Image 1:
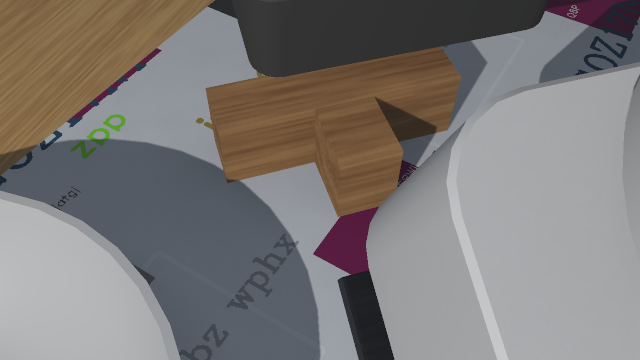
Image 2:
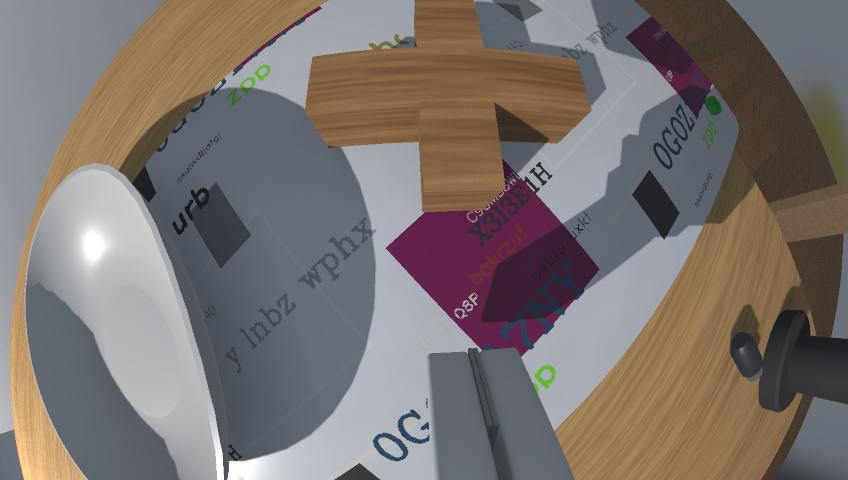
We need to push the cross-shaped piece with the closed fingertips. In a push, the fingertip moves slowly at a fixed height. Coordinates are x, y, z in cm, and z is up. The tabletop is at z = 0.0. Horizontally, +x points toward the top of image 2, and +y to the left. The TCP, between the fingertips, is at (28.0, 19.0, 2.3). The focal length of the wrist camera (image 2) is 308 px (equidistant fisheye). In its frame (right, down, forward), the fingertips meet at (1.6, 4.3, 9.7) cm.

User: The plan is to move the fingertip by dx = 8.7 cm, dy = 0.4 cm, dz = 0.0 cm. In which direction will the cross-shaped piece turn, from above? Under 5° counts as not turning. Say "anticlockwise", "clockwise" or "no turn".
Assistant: no turn
